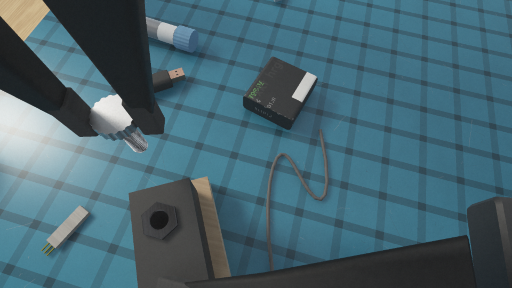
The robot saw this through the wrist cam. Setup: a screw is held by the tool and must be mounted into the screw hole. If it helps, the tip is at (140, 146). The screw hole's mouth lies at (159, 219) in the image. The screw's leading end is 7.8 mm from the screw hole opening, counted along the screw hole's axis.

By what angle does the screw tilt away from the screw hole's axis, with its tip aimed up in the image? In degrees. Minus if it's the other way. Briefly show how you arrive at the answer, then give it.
Tip at (140, 146)
30 mm back along its center line: (116, 118)
If it were straight, that would be at (116, 118)
The difference has a component of 0.0 px up in the image
At about 2.1 px/mm, that's 0.0 / 2.1 = 0.0 mm
Its rear end leans asin(0.0 / 30) = 0° that way
Final answer: 0

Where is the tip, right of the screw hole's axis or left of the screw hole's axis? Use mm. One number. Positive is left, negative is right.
12.5

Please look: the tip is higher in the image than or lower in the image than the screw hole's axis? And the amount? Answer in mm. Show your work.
Tip at (140, 146), screw hole at (159, 219)
Gap along the axis ≈ 7.8 mm
Pushed straight in, it lands at (145, 152)
Its miss has a component of 68.2 px up in the image
Scale that way ≈ 1.87 px/mm
Offset = 68.2 / 1.87 = 36.5 mm
Final answer: higher, 36.5 mm
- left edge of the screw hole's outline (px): (149, 219)
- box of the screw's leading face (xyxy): [133, 139, 148, 153]
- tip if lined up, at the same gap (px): (154, 217)
